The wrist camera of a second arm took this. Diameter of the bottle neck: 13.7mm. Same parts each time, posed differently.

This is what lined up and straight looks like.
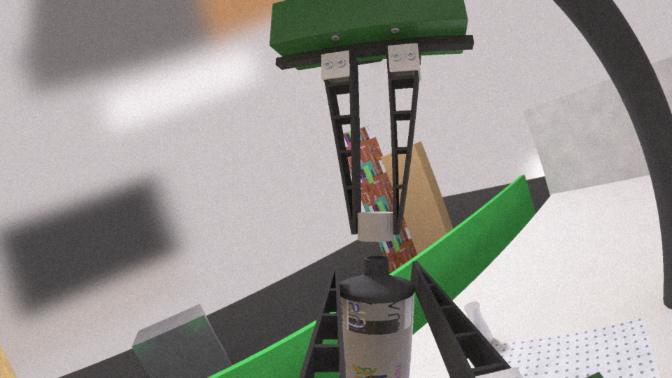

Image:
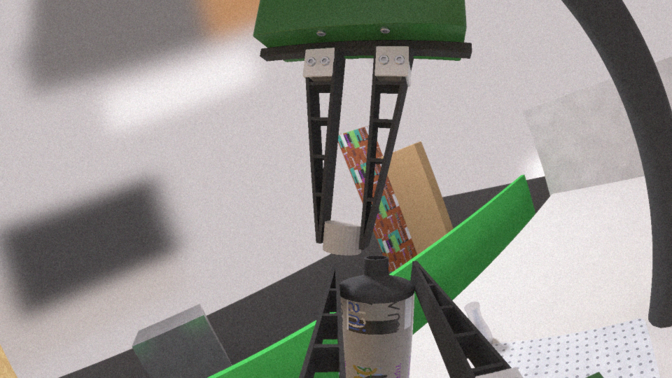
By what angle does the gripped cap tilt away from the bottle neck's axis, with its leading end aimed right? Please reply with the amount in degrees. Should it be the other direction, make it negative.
-6

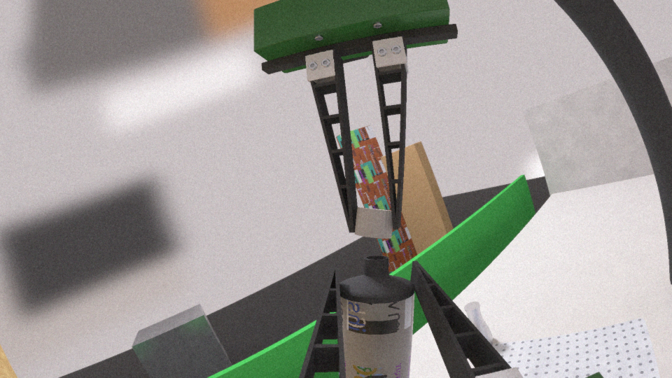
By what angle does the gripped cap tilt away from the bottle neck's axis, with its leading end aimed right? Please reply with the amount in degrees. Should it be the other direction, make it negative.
-7

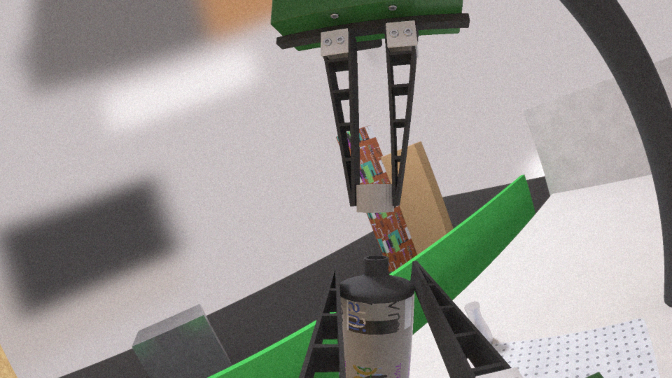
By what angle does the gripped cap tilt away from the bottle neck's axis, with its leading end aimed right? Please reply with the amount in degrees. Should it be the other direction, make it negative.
0

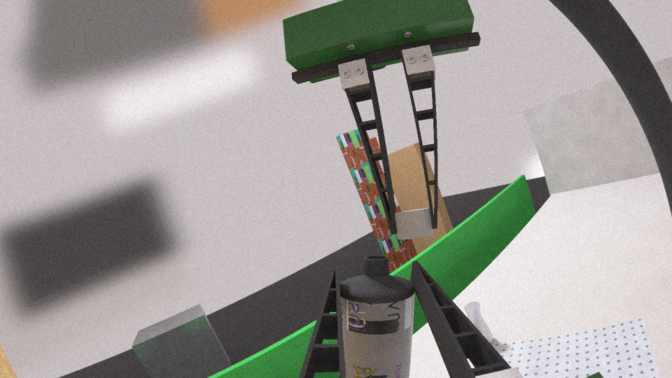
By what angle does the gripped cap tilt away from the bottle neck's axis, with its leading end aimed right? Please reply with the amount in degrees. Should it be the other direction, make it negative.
7

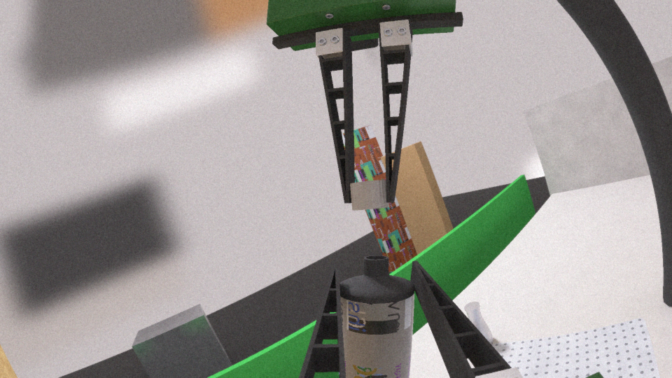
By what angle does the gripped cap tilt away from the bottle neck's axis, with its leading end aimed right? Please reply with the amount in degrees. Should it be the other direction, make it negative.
4

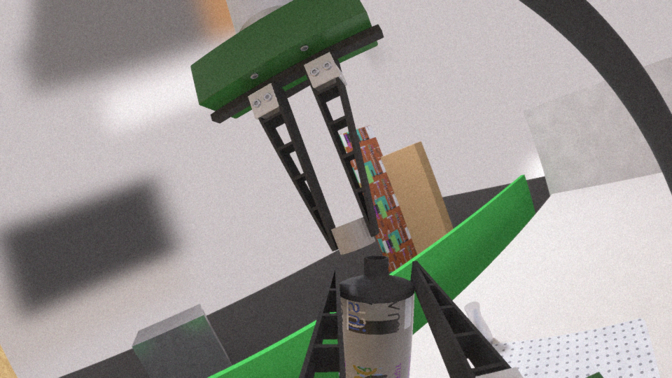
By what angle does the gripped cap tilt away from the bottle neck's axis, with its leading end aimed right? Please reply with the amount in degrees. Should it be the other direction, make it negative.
21

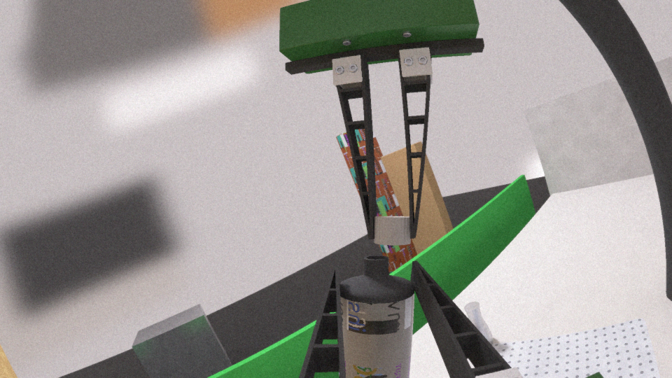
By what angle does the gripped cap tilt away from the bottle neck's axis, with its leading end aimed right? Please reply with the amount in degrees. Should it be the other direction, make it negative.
-2
